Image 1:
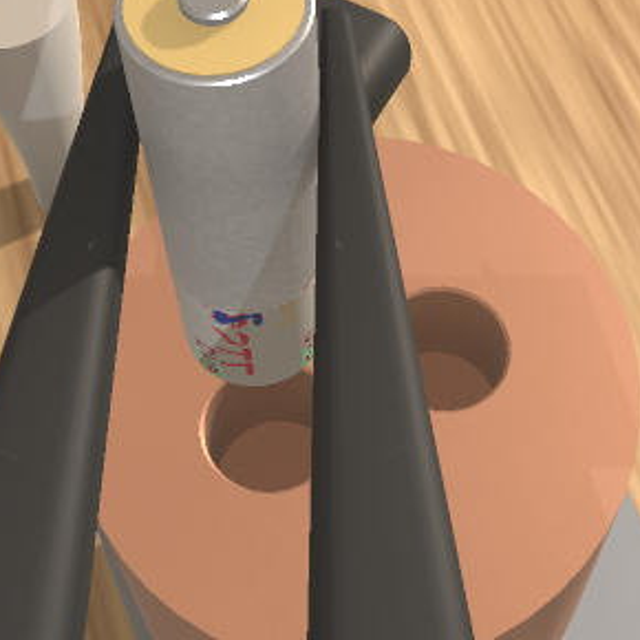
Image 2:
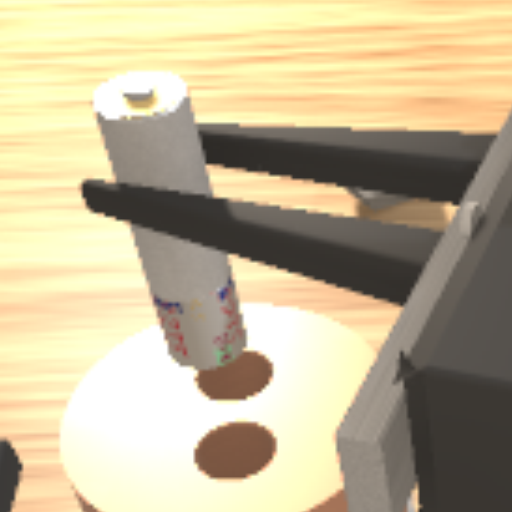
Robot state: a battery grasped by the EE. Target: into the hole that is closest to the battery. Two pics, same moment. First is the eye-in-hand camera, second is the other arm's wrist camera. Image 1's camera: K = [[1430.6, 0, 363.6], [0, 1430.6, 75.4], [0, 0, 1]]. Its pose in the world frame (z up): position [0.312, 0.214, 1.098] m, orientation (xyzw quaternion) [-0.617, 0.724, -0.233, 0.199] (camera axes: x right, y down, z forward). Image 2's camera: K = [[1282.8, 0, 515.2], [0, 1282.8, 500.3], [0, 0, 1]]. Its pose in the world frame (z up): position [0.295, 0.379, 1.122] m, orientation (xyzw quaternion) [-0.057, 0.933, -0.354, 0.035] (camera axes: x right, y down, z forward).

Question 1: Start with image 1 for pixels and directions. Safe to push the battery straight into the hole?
Yes. It's lined up and straight, so push it straight in.
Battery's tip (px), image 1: (256, 320)
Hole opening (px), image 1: (270, 424)
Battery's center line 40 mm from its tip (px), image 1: (225, 83)
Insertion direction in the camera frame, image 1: [0.00, 0.58, 0.81]
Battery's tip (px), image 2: (208, 344)
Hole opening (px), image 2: (235, 450)
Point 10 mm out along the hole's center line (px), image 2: (225, 413)
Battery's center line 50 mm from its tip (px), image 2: (139, 93)
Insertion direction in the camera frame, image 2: [0.03, 0.66, 0.75]
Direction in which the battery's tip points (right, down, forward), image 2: [0.03, 0.67, 0.75]
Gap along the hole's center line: 27.5 mm
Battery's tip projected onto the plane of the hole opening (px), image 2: (237, 450)
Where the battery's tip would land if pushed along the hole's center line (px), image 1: (271, 427)
